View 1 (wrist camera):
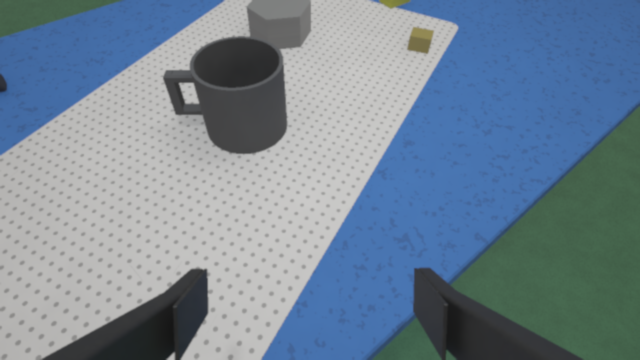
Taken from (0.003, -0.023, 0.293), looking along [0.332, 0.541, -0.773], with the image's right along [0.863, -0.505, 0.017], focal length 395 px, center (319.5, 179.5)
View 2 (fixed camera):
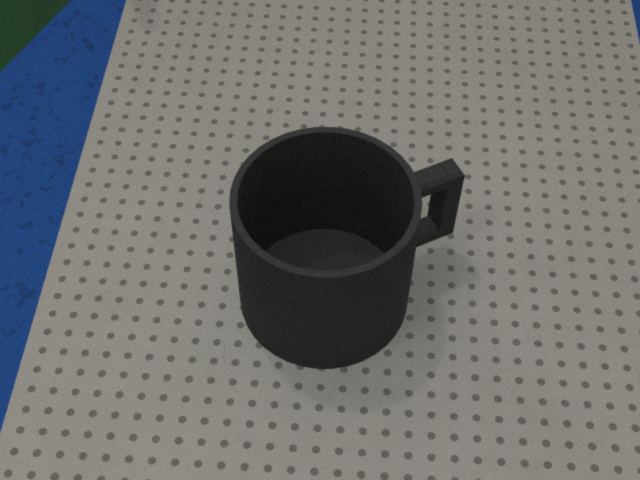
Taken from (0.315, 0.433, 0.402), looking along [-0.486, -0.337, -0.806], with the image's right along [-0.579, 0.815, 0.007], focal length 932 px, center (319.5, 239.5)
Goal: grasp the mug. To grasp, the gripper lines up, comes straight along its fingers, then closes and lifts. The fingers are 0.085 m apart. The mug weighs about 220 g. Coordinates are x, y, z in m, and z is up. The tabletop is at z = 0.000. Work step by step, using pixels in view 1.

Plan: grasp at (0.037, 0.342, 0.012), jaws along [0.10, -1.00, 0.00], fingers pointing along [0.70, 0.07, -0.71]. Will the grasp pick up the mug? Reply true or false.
Open fingertips: (156, 86) and (188, 128)
Their height above the table: 0.012 m
Way in: clear.
The fingers overlap it by 0.014 m from their tips.
They only catch its edge, so the first finger pushes it aside.
Answer: false
